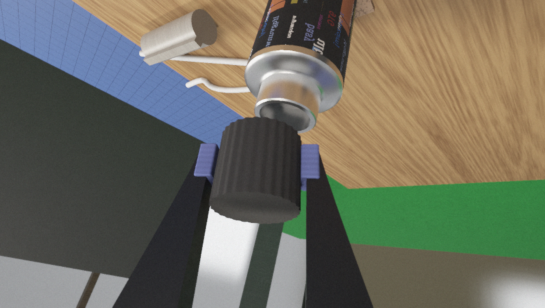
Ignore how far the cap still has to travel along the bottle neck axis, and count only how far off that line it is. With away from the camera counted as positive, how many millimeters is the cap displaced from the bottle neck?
3.1 mm
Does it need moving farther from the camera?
No.
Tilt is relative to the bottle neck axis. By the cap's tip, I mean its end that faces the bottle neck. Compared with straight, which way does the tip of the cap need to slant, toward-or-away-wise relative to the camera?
Toward the camera
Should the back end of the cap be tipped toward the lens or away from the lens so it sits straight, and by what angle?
Away from the lens, 8.7°
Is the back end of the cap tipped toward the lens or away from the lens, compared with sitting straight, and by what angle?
Toward the lens, 8.7°
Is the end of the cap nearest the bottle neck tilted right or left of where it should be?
left
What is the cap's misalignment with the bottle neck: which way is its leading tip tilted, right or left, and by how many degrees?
Left, 8.1 degrees
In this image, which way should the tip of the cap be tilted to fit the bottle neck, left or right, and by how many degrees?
Right, 8.1 degrees
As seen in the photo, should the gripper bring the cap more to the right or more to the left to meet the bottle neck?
It should bring it more to the right.
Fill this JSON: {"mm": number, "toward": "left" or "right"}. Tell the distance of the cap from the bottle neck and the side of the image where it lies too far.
{"mm": 7.1, "toward": "left"}
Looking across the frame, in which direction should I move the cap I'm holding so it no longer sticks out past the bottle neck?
To the right.
